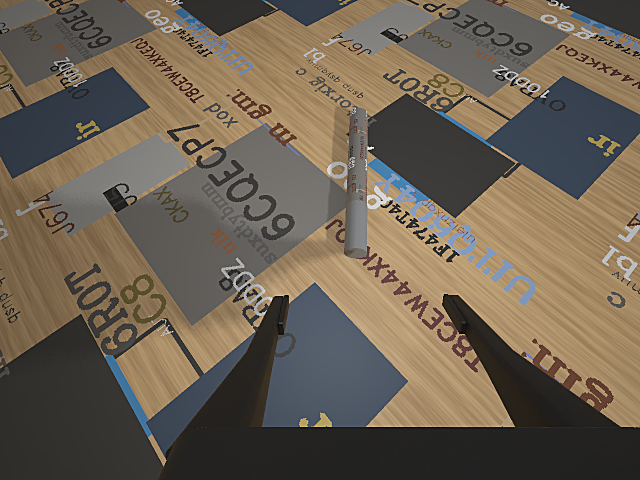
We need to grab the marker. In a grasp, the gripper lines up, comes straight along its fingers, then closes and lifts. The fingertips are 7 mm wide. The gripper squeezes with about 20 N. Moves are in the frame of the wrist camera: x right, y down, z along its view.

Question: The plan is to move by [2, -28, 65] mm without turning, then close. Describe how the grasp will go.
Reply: It's held firmly, and lifts cleanly.

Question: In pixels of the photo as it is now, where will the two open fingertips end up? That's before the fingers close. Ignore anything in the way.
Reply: [299, 245] and [411, 244]

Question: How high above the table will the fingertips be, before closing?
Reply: 9 mm
